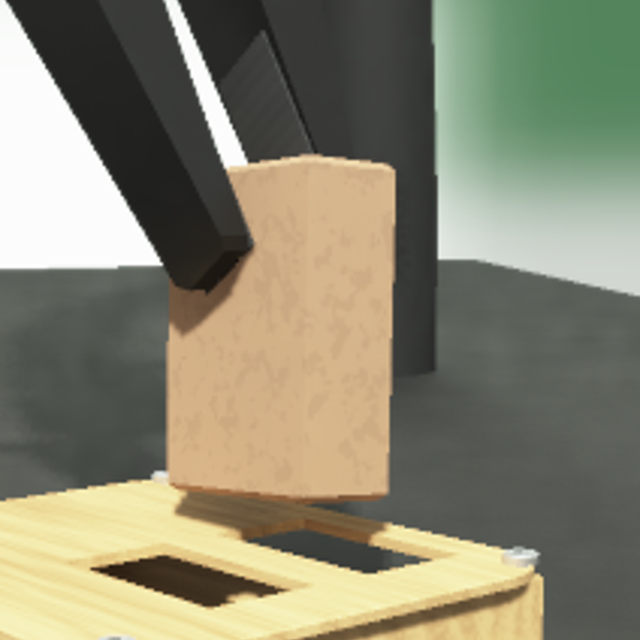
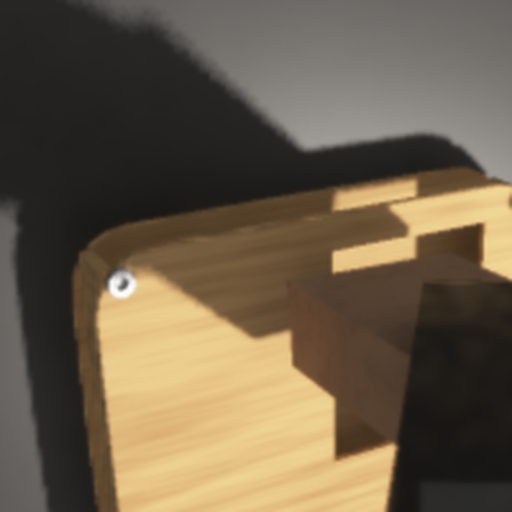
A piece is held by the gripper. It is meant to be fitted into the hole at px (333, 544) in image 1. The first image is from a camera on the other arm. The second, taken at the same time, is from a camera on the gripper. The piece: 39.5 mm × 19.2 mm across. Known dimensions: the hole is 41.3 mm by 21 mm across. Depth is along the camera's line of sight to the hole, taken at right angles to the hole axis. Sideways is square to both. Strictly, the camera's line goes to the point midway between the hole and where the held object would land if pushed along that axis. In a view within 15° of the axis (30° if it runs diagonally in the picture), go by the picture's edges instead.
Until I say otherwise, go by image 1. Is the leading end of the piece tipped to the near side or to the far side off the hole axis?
Near side

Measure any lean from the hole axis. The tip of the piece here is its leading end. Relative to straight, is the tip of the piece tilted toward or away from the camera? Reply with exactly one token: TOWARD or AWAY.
TOWARD

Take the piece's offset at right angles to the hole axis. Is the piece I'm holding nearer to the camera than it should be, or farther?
It's farther than it should be.

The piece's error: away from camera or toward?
Away from the camera.

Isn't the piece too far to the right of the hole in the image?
No

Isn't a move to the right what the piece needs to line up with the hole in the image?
Yes

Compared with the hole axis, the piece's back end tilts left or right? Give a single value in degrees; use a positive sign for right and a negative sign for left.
2
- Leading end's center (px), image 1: [273, 494]
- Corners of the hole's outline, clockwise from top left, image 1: [214, 534], [304, 518], [460, 554], [368, 574]
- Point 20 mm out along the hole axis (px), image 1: [333, 430]
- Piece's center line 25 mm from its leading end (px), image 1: [276, 353]
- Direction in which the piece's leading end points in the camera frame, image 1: [-0.01, 0.99, 0.16]
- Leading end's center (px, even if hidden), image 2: [370, 306]
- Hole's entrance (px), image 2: [411, 279]
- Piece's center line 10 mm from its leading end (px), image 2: [391, 318]
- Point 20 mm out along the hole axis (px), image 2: [461, 308]
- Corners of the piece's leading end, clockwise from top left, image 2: [290, 283], [442, 257], [443, 327], [294, 358]
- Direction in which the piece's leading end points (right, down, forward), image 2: [-0.48, -0.28, 0.83]
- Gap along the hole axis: 6.8 mm
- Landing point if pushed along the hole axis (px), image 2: [354, 296]
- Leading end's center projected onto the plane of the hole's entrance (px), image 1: [274, 531]

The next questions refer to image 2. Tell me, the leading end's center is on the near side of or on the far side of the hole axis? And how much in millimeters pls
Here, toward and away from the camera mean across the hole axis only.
Near side, 11.3 mm

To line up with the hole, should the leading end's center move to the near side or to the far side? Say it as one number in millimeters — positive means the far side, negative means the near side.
11.3
